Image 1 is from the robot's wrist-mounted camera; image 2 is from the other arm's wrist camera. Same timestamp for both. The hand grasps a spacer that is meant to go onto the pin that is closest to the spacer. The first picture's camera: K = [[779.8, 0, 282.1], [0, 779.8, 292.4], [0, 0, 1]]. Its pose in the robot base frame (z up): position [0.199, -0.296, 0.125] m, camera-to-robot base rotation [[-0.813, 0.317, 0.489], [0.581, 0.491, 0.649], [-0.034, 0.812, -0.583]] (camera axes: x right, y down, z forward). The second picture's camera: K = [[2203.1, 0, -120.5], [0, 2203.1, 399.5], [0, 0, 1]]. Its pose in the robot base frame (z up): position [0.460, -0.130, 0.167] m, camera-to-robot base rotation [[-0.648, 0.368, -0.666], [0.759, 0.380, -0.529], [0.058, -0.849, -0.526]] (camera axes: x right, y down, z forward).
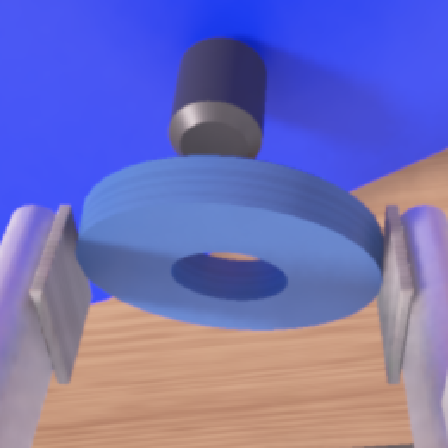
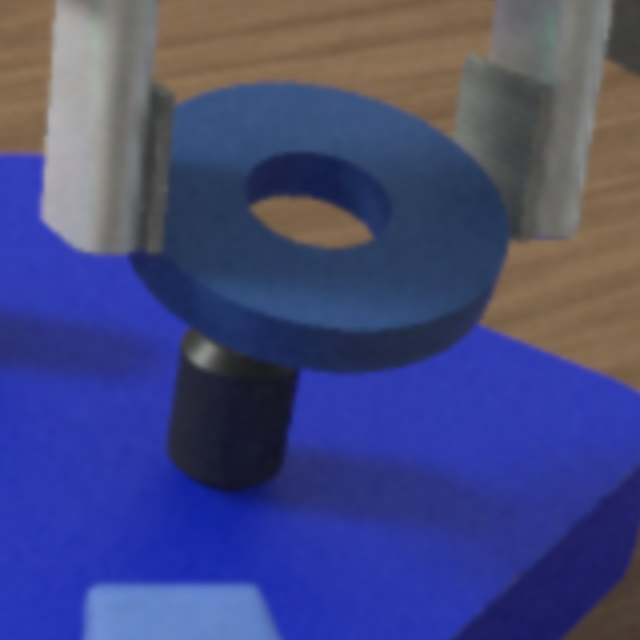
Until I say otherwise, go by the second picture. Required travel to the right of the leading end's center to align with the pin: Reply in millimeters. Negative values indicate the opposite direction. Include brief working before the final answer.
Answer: Leading end at (305, 243), pin at (244, 333)
Gap along the axis ≈ 13.6 mm
Pushed straight on, it lands at (286, 348)
Its miss has a component of 44.2 px to the right
Scale that way ≈ 8.7 px/mm
Offset = 44.2 / 8.7 = 5.1 mm
=> -5.1
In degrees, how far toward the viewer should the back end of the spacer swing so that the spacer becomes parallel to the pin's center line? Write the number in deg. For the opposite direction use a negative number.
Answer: -13
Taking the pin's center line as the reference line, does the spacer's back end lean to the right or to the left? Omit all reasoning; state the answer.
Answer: right
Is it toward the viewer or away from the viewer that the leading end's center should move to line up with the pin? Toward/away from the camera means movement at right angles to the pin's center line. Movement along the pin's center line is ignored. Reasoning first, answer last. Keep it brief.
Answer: The second picture: leading end at (305, 243), pin at (244, 333)
The first picture: leading end at (234, 235), pin at (214, 147)
Let g be the gap along the axis, d the offset away from the second picture's camera, and s the offset to the right in the second picture
s ≈ 5.1 mm
In the second picture it looks 11.1 mm out along the axis: 0.88 g + 0.48 d - 0.01 s = 11.1
In the first picture it looks 11.9 mm out along the axis: 0.7 g - 0.68 d + 0.22 s = 11.9
Solving: g = 13.7 mm, d = -1.8 mm
=> away
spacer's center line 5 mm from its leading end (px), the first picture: (230, 267)
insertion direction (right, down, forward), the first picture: [0.03, -0.81, 0.58]
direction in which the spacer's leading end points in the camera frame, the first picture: [0.07, -0.92, 0.38]
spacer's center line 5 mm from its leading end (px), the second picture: (315, 209)
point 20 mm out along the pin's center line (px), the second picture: (270, 179)
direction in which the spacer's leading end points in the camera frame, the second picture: [-0.07, 0.71, 0.71]
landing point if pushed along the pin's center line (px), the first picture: (240, 167)
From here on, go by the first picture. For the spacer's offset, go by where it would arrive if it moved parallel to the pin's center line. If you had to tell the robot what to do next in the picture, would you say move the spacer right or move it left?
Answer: I'd say move it left.
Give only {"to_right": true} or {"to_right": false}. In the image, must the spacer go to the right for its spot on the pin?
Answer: {"to_right": false}
